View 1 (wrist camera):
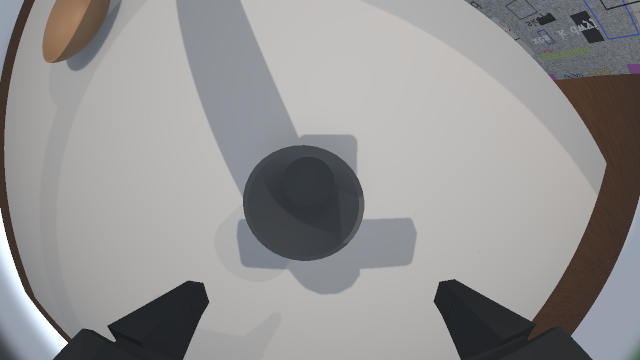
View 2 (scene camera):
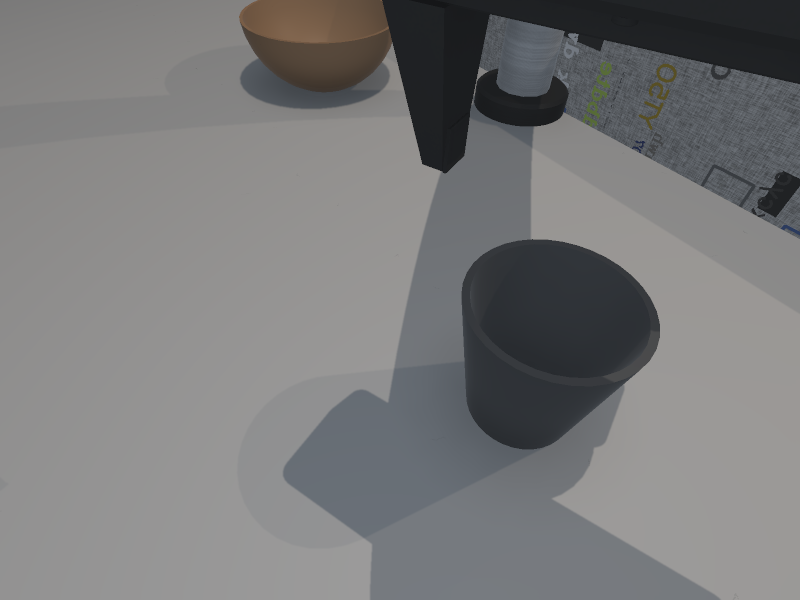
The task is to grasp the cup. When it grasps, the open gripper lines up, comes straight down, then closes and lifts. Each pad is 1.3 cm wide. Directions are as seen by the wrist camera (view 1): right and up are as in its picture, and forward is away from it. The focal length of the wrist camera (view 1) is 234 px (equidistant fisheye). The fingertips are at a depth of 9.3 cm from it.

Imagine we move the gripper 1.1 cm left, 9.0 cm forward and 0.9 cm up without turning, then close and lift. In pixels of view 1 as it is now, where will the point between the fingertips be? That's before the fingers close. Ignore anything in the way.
(307, 235)

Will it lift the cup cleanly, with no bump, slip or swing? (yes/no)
no
